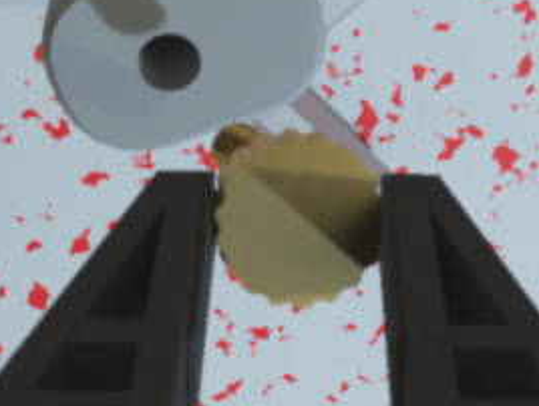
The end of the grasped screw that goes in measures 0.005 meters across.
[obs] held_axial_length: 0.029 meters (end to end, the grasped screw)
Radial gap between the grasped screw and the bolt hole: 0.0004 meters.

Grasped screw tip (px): [238, 149]
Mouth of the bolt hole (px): [169, 62]
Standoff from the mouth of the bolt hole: 9.4 mm
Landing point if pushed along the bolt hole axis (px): [235, 100]
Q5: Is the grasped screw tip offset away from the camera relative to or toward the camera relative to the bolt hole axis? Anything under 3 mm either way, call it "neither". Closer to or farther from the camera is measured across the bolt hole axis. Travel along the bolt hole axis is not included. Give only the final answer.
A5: Away
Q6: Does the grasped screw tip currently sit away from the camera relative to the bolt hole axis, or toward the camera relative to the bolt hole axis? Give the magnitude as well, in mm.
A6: Away, 4.0 mm
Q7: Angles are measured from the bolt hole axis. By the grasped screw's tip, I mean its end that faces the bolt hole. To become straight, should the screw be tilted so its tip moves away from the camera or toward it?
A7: It should be tilted so its tip moves toward the camera.
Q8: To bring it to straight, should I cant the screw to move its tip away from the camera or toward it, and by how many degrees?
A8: Tip toward the camera, 18.1°
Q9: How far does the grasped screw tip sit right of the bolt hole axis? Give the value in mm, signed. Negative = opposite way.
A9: +6.0
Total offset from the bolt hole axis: 7.2 mm
